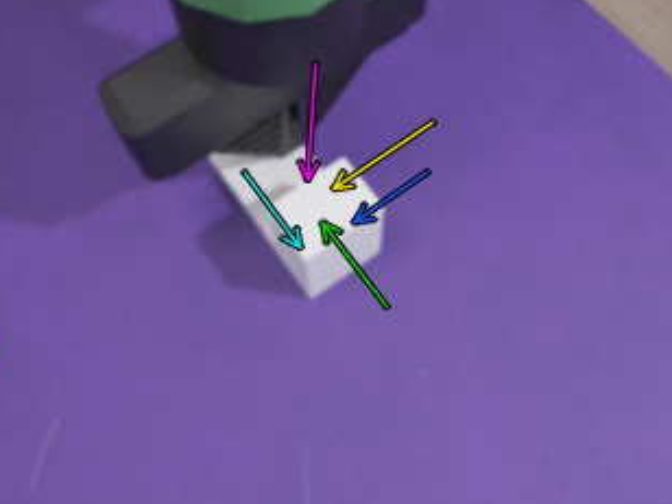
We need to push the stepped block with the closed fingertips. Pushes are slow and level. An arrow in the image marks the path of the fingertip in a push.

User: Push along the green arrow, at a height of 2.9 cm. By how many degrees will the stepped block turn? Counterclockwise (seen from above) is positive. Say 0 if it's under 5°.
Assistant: 0
